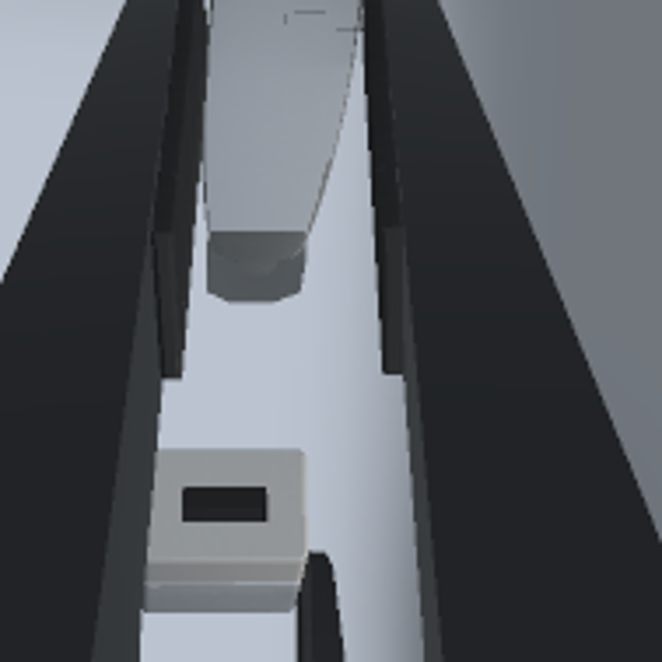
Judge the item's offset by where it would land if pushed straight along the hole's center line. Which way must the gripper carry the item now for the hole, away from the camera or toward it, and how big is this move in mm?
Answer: Toward the camera, 2.6 mm.
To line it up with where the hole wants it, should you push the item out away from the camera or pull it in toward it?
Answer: Pull in
